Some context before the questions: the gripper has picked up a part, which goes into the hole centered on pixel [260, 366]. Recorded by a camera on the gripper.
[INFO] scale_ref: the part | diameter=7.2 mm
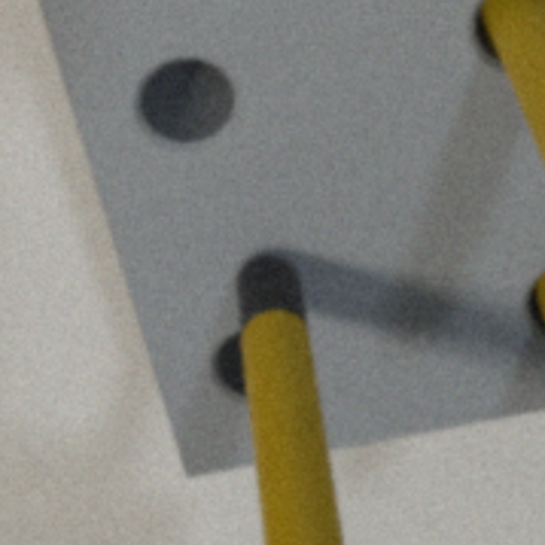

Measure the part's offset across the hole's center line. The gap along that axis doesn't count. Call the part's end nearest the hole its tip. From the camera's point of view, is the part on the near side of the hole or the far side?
The near side.

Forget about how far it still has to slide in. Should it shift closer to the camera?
No

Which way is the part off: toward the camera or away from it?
Toward the camera, 13 mm.

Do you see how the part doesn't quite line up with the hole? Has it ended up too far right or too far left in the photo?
It's ended up too far right.
